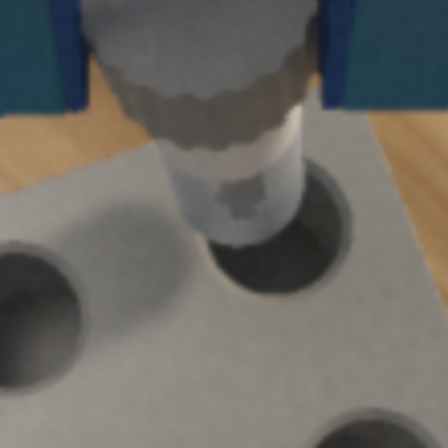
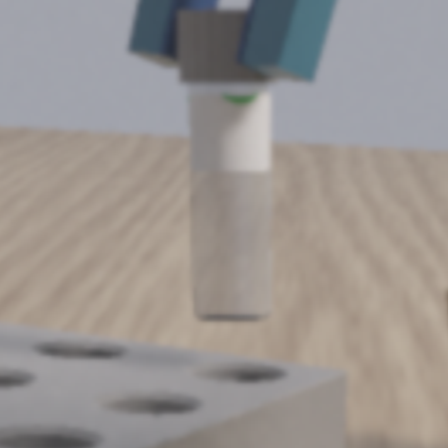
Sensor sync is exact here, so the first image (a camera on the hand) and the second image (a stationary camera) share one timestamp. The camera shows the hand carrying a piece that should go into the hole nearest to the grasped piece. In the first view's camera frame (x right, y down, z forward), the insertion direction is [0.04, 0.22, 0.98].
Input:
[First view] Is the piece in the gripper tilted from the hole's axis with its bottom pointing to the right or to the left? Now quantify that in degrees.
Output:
right, 4 degrees

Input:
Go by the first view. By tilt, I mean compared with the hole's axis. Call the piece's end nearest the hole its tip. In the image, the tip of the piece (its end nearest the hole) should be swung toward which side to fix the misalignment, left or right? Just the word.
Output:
left

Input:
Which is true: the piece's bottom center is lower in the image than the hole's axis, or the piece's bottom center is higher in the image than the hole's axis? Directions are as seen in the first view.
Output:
higher
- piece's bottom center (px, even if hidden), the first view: (238, 185)
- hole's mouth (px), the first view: (274, 226)
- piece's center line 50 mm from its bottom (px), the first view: (204, 20)
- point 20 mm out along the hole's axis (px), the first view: (282, 181)
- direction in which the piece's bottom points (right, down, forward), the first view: [0.12, 0.21, 0.97]
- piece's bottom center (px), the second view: (232, 318)
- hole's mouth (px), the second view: (236, 371)
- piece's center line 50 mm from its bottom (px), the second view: (228, 51)
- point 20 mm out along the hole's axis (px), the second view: (241, 267)
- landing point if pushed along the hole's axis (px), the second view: (230, 366)
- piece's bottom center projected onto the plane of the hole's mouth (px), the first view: (237, 205)

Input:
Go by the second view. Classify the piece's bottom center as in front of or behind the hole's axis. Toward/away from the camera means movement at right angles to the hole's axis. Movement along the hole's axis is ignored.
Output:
behind

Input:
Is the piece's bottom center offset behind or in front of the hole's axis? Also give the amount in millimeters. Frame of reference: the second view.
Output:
behind, 5 mm
